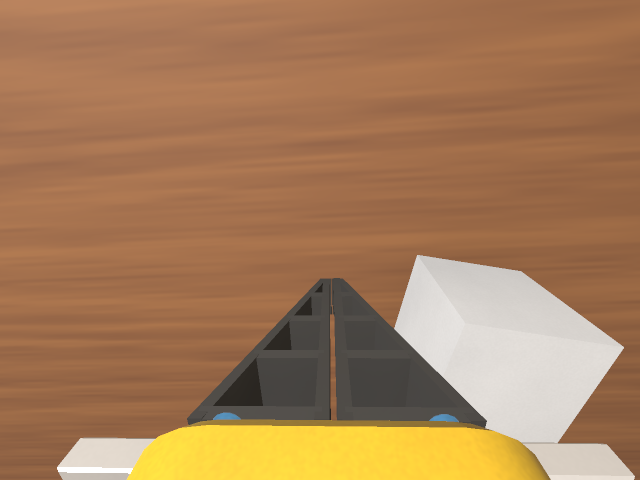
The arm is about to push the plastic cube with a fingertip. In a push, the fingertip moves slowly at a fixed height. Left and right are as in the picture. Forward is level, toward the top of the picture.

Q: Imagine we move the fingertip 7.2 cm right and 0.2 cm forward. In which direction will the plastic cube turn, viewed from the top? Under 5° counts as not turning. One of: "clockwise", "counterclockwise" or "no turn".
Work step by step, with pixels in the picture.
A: The push goes from [331, 282] to [502, 281].
In the picture, it goes mostly right.
The center of mass is at [476, 342]. Projected to the push's height, it's at [466, 328].
The push's line passes above the center of mass.
Pushing right, above the center of mass, turns it clockwise.
Answer: clockwise
